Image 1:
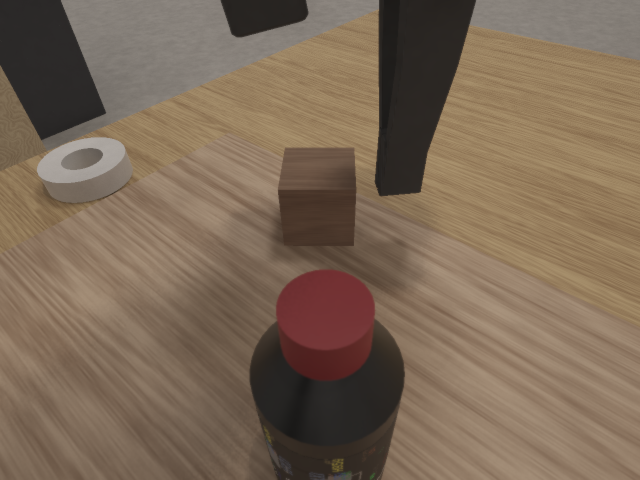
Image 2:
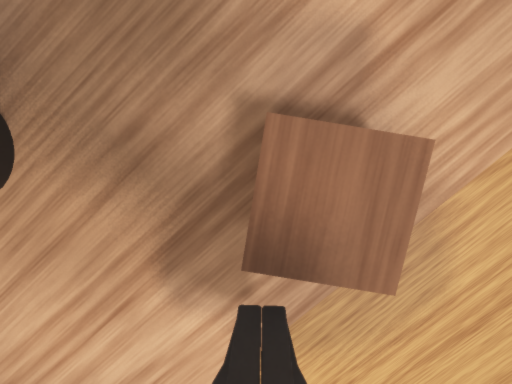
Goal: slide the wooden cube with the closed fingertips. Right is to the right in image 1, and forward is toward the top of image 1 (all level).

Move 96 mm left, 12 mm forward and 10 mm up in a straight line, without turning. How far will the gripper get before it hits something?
About 13 mm
